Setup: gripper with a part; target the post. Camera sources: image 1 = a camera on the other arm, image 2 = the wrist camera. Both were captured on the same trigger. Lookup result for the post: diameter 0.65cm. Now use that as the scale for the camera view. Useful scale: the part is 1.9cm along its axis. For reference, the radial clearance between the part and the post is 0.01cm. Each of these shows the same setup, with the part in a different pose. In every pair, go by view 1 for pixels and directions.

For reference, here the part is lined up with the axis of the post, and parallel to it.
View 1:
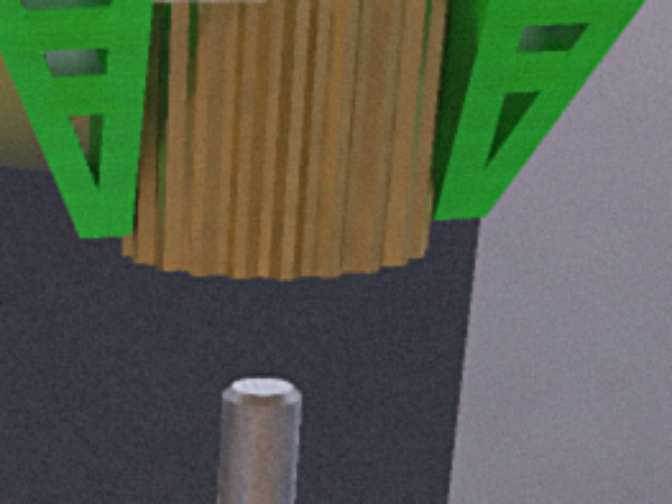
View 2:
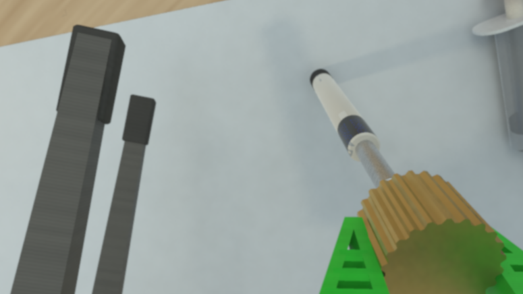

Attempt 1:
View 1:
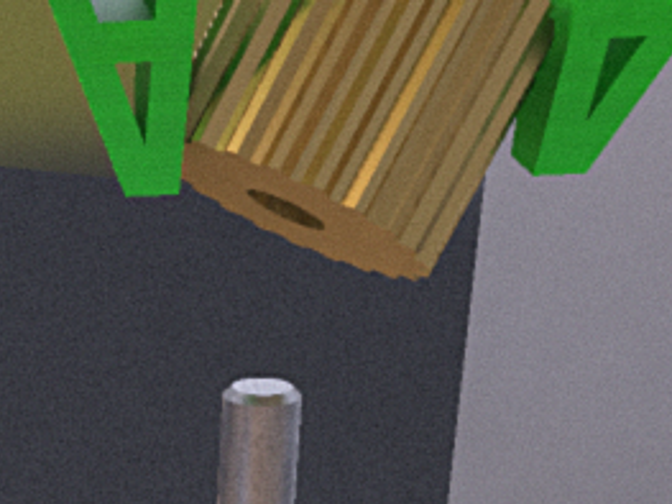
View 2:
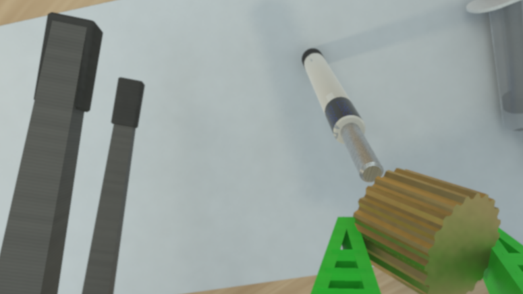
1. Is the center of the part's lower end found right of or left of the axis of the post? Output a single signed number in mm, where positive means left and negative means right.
-1.1
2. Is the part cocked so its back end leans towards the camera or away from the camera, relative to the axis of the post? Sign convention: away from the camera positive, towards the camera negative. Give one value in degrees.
21
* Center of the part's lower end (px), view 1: x=286, y=209
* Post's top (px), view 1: x=262, y=386
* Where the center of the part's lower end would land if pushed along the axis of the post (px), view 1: x=274, y=395

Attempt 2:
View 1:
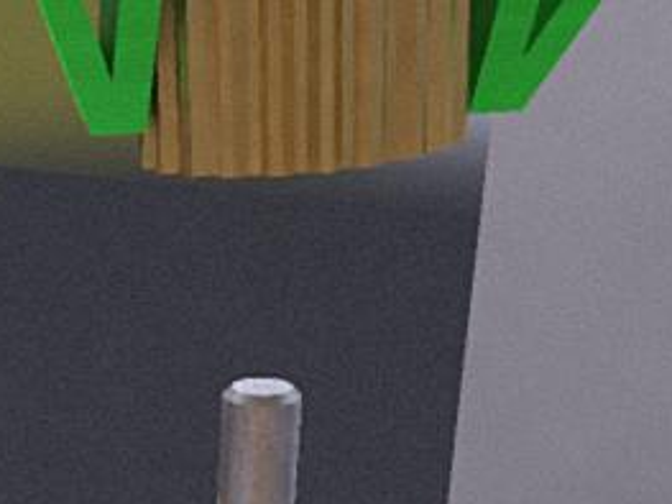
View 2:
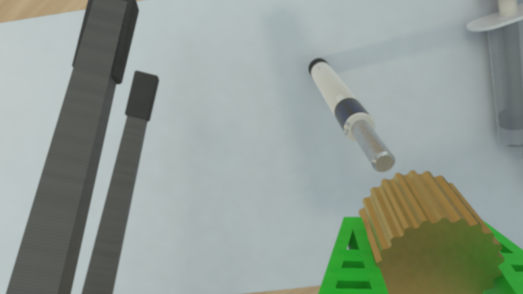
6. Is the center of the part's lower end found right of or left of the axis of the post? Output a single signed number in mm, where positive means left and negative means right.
-1.7
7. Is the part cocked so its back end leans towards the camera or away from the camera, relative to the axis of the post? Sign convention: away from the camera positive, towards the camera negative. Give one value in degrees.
-1
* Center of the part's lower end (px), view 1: x=299, y=147
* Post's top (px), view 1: x=262, y=386
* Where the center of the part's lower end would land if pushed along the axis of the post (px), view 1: x=282, y=399

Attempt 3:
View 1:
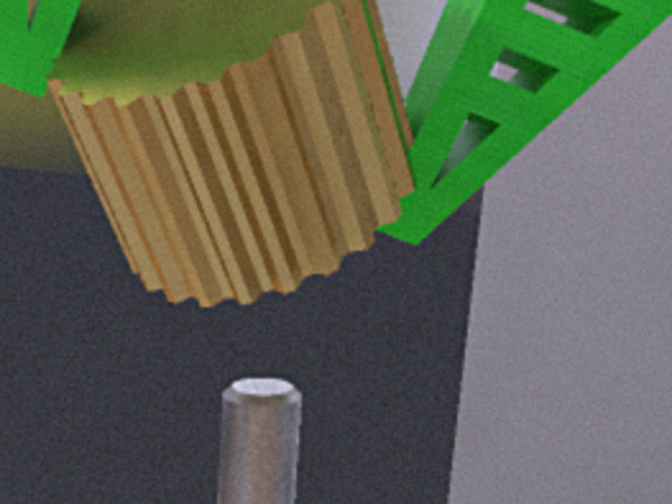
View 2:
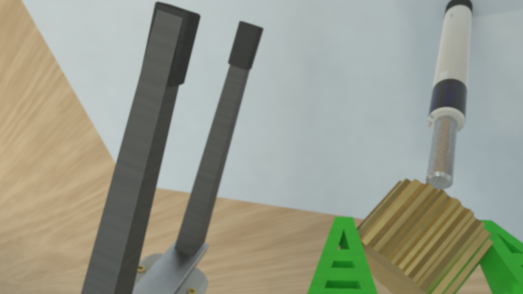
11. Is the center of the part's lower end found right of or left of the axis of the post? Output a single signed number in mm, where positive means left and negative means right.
0.4
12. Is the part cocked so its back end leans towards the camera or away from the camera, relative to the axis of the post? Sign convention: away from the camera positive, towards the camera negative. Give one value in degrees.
-26
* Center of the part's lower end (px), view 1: x=268, y=205
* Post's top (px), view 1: x=262, y=386
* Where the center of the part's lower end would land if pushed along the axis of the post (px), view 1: x=258, y=375

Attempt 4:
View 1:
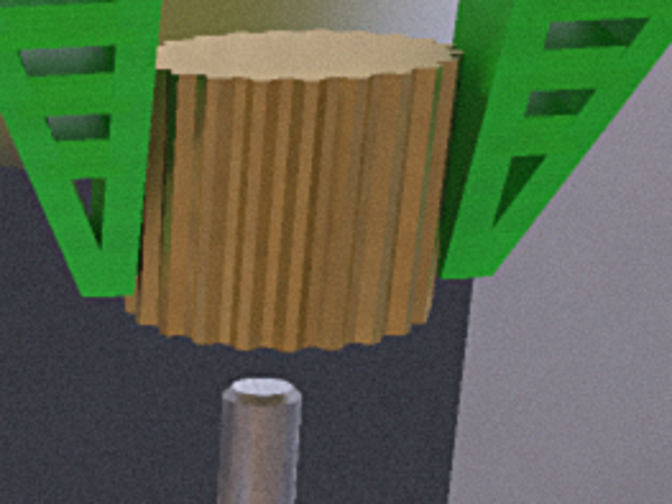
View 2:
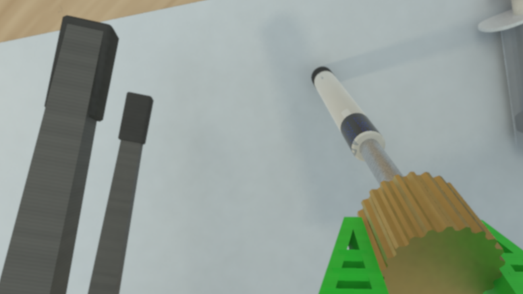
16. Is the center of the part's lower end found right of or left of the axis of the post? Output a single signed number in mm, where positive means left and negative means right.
-0.5
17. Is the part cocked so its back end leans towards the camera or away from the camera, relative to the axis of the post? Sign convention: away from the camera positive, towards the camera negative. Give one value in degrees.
-4
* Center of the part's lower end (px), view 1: x=273, y=303
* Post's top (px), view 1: x=262, y=386
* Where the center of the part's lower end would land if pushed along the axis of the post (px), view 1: x=268, y=393
